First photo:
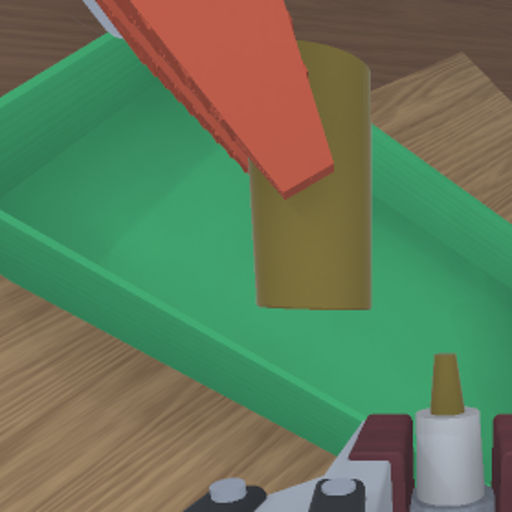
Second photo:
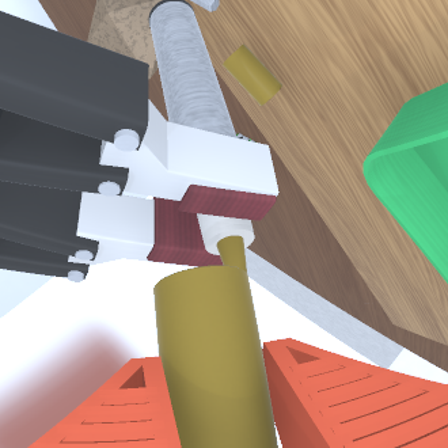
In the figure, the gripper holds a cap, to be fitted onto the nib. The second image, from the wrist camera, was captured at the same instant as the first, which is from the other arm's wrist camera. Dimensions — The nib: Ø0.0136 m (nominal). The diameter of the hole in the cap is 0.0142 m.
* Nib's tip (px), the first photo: (445, 354)
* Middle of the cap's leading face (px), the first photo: (315, 308)
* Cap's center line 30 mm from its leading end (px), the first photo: (308, 80)
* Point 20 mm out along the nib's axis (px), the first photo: (440, 240)
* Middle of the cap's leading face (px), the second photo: (200, 283)
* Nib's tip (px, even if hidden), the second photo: (239, 282)
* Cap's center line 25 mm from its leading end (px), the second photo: (218, 420)
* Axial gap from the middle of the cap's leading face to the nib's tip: 9.3 mm
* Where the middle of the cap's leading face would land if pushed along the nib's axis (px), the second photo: (192, 239)
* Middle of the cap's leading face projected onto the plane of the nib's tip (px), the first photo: (321, 370)
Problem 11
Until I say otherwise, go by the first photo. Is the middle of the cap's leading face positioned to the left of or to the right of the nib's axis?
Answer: Left
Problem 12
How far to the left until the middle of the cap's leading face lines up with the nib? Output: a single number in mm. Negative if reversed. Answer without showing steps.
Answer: -20.8
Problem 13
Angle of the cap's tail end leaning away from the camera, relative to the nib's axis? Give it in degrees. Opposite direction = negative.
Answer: -1
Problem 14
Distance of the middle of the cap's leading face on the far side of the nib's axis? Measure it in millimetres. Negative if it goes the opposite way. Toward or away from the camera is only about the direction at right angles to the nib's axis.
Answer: -15.8
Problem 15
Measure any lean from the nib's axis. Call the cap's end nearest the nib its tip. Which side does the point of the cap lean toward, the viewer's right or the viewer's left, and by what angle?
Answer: The viewer's left, 4°
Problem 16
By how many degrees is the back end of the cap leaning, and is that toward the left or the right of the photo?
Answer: 4°, toward the right.
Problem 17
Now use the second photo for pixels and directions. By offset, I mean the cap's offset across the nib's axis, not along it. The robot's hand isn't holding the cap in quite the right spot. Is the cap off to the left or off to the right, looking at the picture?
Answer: It's off to the left.
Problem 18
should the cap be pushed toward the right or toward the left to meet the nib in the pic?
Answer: toward the right
